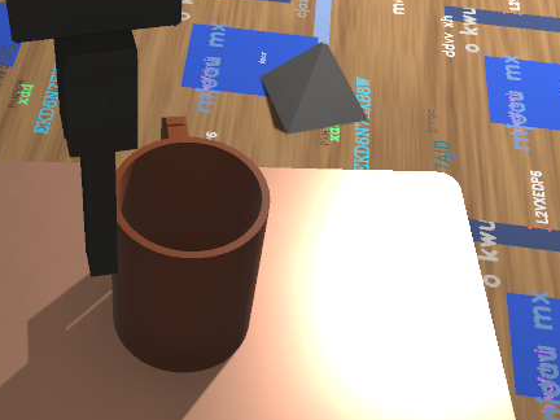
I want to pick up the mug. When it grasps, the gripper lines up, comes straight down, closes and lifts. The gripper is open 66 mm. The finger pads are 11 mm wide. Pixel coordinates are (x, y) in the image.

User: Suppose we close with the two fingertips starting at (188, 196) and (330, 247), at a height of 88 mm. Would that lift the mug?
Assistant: Yes.
